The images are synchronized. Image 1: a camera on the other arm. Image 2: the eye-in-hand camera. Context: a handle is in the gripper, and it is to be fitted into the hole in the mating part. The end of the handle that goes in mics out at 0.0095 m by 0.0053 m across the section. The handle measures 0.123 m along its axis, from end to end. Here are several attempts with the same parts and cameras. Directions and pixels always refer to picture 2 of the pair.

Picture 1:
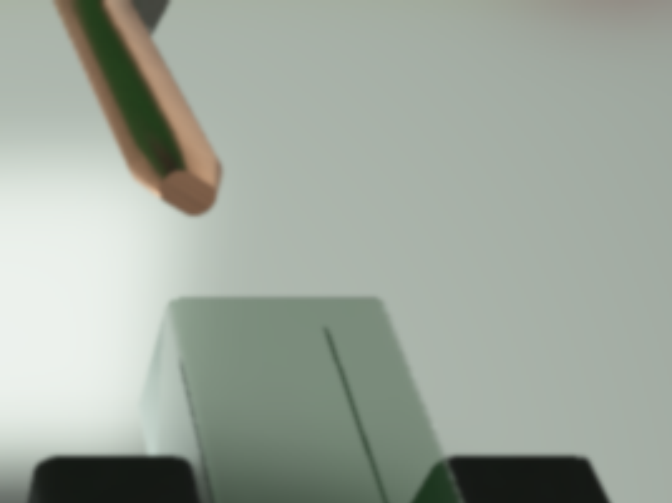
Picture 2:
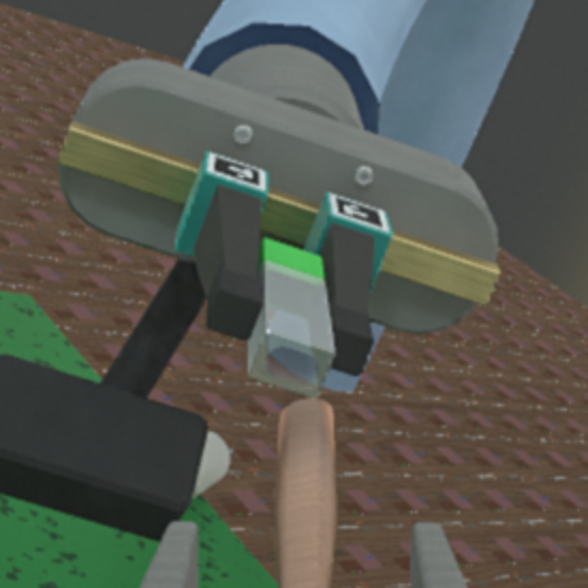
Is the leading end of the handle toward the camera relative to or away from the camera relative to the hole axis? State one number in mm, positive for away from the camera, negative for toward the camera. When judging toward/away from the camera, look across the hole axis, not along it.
-4
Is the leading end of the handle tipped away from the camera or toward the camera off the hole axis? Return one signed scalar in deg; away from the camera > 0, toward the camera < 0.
+6.5
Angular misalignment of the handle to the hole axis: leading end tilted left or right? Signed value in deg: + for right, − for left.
+2.3
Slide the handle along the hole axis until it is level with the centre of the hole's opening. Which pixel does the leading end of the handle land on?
(301, 345)
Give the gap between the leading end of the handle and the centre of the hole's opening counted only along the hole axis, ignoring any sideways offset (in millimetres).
25 mm

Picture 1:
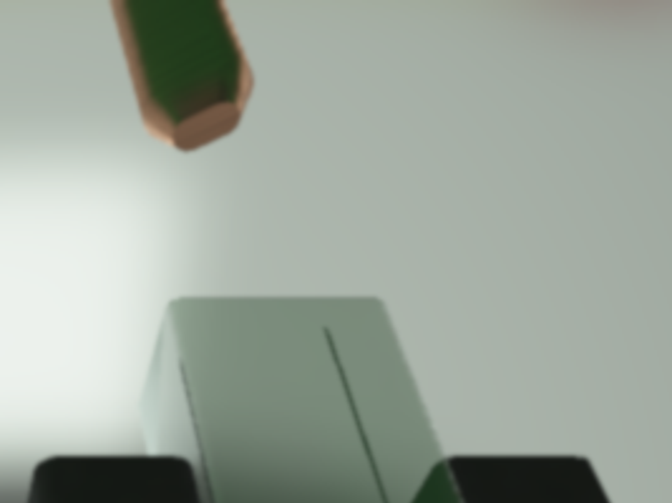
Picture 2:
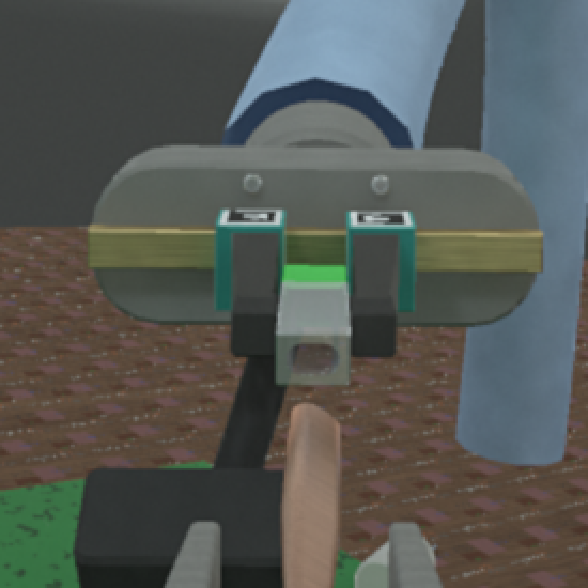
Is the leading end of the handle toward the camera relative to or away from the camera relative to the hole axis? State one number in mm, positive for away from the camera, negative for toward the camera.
+1
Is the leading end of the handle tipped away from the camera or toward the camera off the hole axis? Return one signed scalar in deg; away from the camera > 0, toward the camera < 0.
+0.7
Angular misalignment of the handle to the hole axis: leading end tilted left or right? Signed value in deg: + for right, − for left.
+0.6
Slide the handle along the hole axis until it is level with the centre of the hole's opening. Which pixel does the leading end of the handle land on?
(316, 366)
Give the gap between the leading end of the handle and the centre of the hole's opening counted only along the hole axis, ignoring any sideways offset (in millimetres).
26 mm

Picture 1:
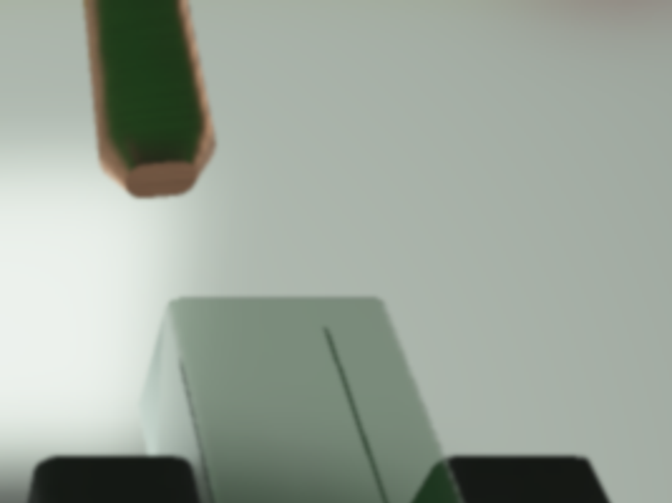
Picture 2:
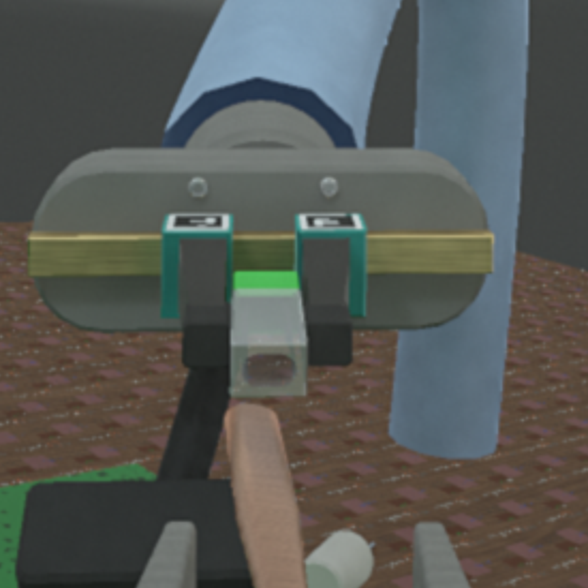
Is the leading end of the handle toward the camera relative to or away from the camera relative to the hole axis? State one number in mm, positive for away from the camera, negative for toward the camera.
0
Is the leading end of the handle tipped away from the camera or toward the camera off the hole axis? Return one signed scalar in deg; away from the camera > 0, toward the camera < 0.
+0.3
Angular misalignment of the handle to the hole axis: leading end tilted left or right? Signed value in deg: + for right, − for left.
-3.8
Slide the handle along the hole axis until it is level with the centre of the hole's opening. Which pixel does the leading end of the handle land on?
(249, 373)
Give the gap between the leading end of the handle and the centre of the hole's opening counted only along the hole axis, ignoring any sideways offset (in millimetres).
20 mm

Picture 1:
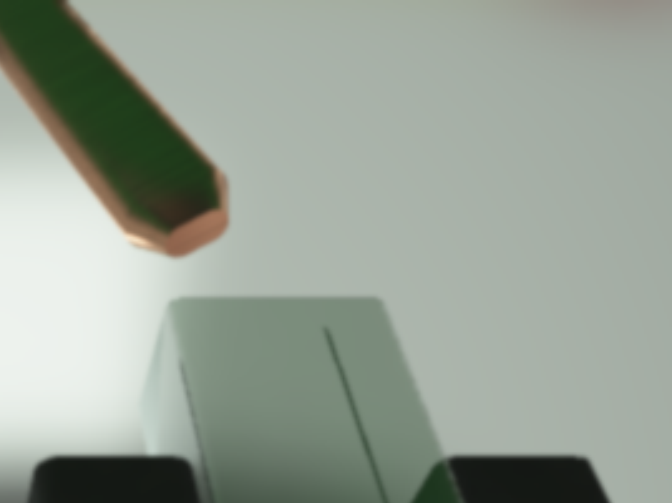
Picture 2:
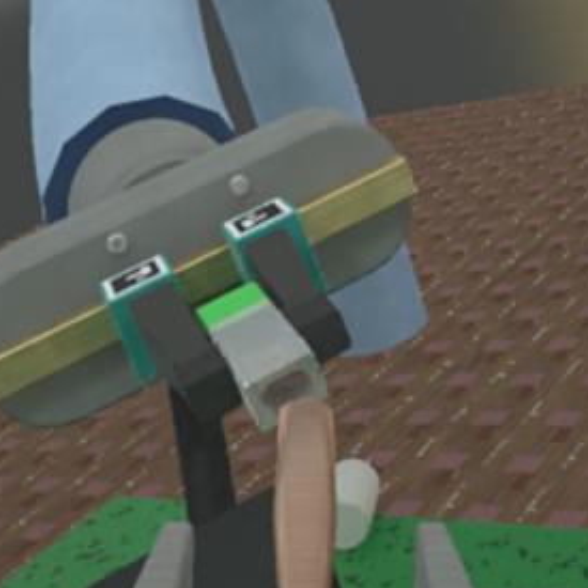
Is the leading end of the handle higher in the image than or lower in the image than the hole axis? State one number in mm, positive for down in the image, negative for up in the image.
-4
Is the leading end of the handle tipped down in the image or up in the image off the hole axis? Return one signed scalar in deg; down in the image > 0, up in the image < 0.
-0.6
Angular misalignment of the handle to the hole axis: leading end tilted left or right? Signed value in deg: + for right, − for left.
+15.6
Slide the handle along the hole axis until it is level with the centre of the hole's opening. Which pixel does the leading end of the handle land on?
(280, 372)
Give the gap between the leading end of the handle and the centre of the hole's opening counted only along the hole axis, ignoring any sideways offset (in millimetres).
19 mm

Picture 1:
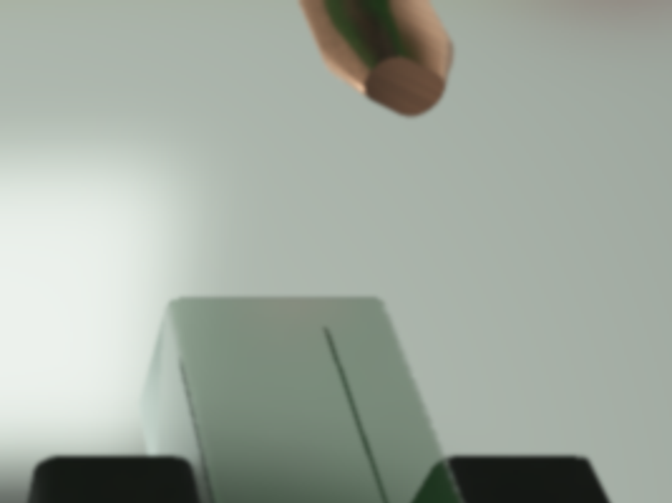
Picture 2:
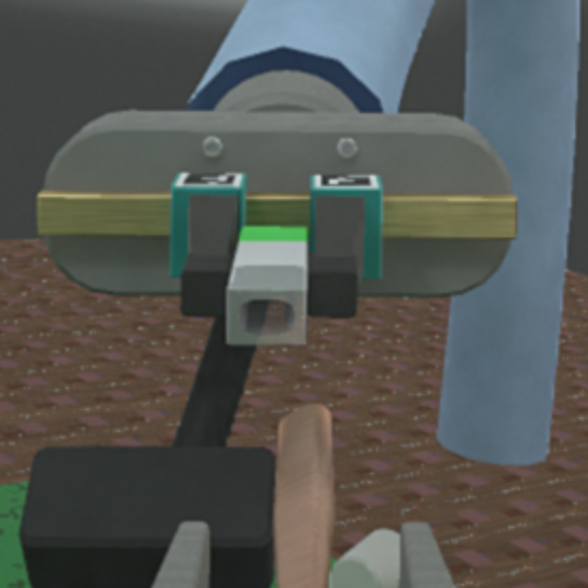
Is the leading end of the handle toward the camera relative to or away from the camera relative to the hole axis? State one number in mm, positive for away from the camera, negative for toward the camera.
+15
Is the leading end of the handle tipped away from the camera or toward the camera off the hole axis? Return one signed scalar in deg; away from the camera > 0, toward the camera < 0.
0.0
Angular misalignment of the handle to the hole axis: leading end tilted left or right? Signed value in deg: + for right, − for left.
0.0
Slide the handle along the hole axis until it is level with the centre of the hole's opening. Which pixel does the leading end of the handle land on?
(305, 397)
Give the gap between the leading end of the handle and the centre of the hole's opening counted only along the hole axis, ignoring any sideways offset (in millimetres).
9 mm

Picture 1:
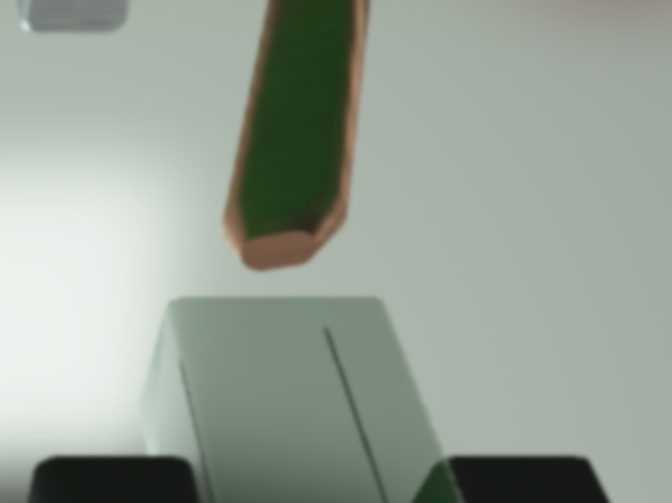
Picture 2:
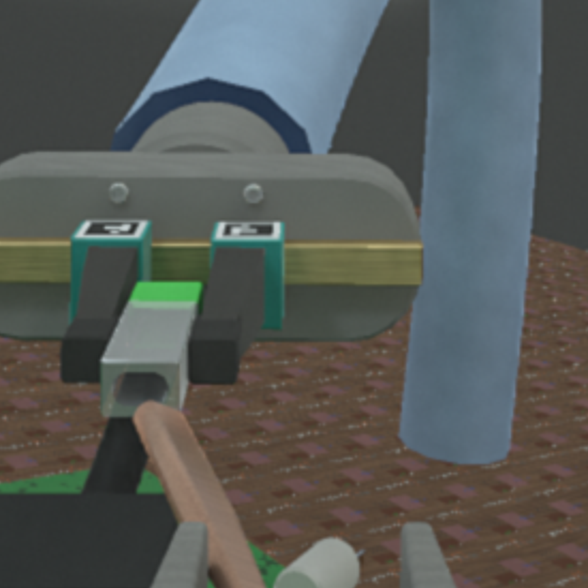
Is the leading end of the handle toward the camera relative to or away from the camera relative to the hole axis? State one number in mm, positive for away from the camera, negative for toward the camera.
-2
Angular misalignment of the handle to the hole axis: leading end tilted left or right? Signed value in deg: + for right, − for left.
-16.5
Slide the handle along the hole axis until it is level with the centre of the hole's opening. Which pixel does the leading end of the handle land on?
(163, 386)
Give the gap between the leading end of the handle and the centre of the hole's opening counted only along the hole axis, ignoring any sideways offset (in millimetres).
12 mm
